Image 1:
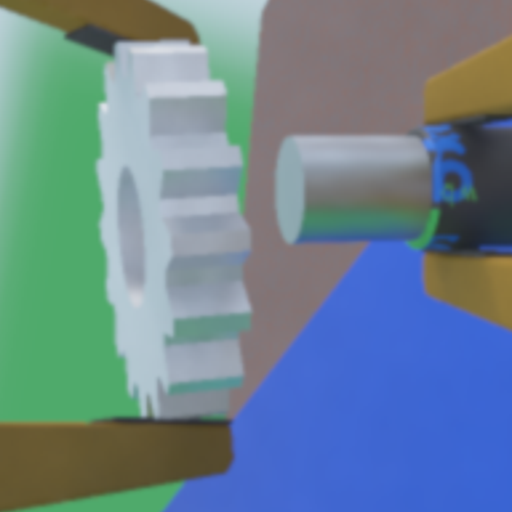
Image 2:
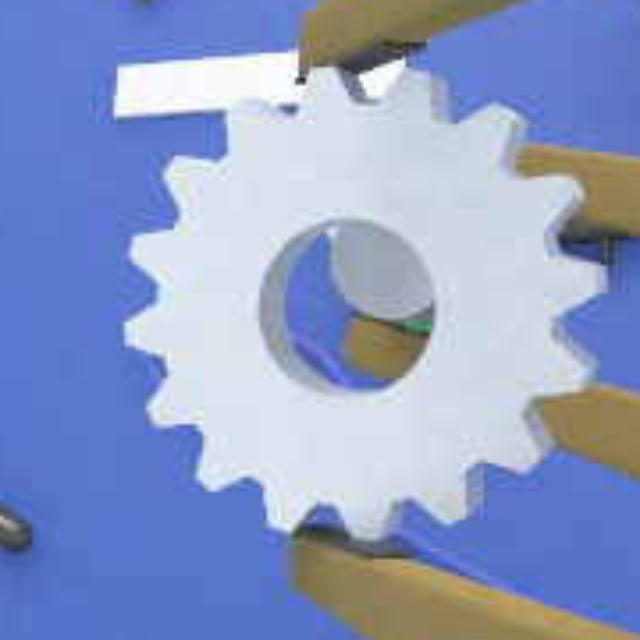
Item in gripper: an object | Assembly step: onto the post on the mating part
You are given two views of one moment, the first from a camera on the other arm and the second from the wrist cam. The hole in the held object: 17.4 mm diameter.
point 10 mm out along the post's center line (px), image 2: (365, 252)
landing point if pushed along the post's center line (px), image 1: (294, 230)
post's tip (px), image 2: (391, 256)

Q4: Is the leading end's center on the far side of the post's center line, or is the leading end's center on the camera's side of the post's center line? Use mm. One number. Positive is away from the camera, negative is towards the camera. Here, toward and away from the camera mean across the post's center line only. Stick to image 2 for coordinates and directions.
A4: -1.6

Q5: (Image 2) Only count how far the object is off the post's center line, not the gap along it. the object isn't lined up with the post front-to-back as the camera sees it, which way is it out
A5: forward, toward the camera

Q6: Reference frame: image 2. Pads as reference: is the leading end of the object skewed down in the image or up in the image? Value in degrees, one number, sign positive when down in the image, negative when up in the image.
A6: -3
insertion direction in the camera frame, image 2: [0.47, -0.09, 0.88]
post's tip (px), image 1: (289, 190)
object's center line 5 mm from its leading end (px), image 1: (159, 235)
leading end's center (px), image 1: (198, 232)

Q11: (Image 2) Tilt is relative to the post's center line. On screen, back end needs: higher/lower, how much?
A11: Higher, 3°

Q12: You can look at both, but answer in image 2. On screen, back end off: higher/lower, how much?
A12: Lower, 3°
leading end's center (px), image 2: (366, 305)

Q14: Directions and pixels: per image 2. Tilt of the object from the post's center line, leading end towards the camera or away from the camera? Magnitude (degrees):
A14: away, 2°
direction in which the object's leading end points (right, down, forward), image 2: [0.44, -0.15, 0.88]
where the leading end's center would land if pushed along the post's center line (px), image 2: (398, 307)
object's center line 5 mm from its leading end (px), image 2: (354, 307)

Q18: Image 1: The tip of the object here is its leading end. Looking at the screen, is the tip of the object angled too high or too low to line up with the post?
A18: Too high

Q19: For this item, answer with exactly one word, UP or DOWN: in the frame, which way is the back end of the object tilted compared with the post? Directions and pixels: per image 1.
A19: DOWN
